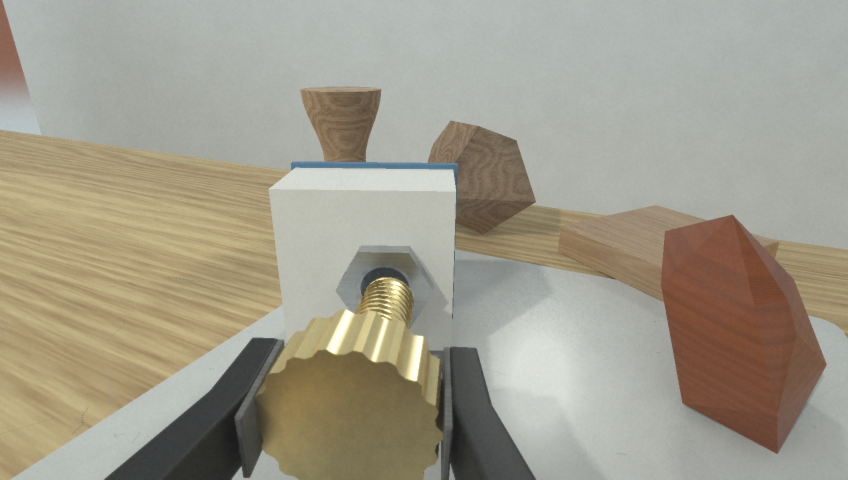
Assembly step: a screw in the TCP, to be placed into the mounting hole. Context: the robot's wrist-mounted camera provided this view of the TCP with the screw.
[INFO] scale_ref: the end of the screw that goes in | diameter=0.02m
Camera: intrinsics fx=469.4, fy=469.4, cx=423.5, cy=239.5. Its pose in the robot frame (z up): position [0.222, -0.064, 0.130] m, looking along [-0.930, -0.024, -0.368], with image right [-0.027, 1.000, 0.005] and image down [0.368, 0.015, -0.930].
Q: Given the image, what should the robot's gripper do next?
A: Tilt the screw's rear end 3° right, pivoting on its tip. Move the screw 2 mm left and 5 mm farther from the camera. Then push it straight in.

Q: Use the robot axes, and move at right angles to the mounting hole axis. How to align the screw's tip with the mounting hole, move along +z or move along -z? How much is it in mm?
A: 4 mm -z

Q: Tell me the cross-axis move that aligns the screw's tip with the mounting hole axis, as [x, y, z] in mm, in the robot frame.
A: [0.0, -3.2, -4.1]

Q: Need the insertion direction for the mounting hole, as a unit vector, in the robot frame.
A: [-1.00, 0.00, 0.00]

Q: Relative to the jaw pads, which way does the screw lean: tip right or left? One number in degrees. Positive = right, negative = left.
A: 3

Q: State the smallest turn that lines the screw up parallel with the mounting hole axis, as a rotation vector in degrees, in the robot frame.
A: [0, 0, 3]
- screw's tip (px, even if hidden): (388, 299)
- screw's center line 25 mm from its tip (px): (377, 335)
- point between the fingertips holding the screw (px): (364, 369)
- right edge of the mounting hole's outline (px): (408, 296)
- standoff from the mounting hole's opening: 14 mm
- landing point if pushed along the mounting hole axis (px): (392, 283)
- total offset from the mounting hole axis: 5 mm
